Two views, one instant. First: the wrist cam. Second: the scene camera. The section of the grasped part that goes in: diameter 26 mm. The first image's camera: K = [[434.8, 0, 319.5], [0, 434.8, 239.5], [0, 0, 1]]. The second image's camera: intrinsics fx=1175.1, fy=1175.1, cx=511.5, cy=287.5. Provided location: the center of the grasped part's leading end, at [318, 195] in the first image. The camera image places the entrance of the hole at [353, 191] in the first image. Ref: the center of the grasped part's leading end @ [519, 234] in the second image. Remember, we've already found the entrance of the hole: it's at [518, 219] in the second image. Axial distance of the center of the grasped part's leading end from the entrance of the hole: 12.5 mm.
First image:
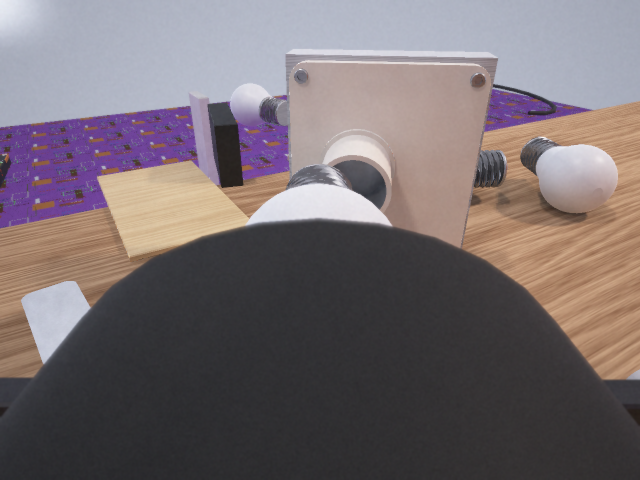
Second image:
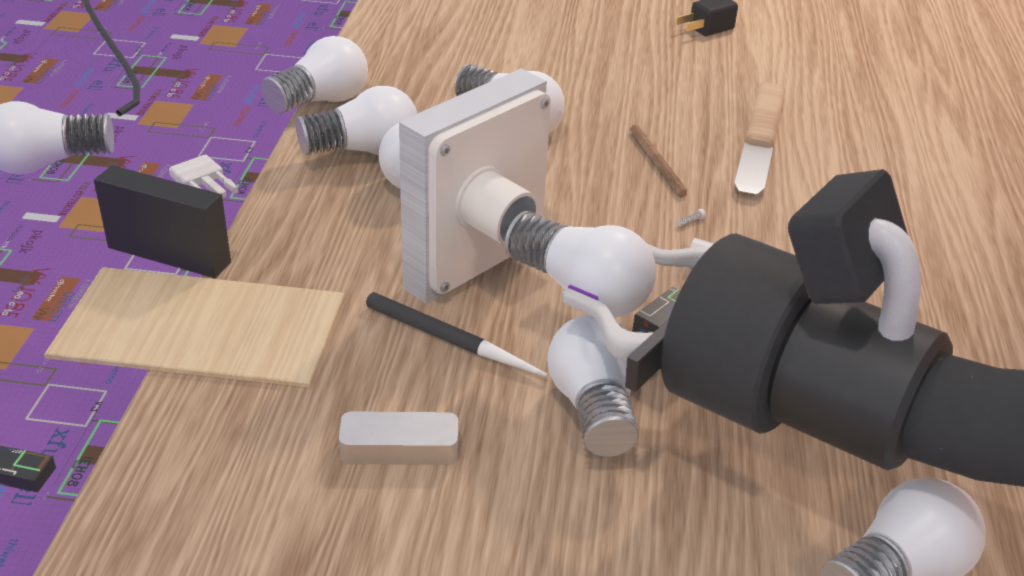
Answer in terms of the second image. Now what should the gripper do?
Tilt the grasped part's back end 7° toward the bottom of the picture and 3° nearer to the camera, pivoting on its leading end. Shift the grasped part 6.1 mm toward the top of the picture and 10.9 mm further from the camera. Then push it straight in.
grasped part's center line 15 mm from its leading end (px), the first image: [318, 211]
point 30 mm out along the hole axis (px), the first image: [347, 226]
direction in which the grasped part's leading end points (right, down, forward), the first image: [0.00, -0.45, 0.89]
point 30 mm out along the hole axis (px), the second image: [560, 244]
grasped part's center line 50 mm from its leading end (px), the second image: [602, 268]
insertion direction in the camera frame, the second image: [-0.71, -0.45, 0.54]
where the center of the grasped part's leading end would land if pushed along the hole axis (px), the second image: [501, 223]
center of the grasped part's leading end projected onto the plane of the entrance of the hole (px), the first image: [322, 183]
